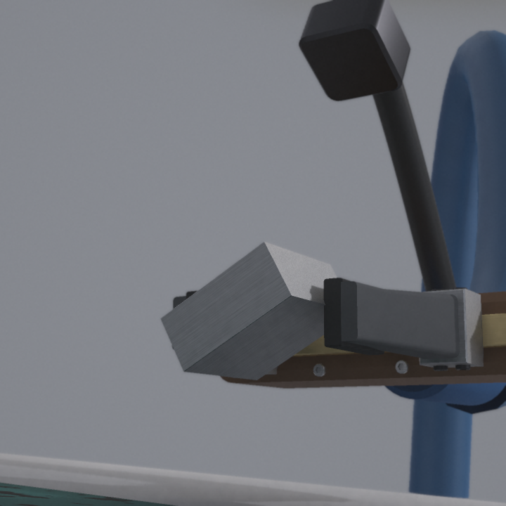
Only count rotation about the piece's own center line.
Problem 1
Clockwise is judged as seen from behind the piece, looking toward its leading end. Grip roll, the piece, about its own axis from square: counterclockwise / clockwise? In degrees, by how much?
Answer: clockwise, 29 degrees
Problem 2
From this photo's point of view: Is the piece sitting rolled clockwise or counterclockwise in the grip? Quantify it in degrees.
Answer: counterclockwise, 29 degrees
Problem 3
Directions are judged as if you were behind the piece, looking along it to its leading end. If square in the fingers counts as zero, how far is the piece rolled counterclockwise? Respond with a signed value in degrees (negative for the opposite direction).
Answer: -29
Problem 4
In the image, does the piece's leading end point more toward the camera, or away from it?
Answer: toward
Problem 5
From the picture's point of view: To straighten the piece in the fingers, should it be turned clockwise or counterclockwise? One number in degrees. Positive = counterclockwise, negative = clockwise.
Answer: -29
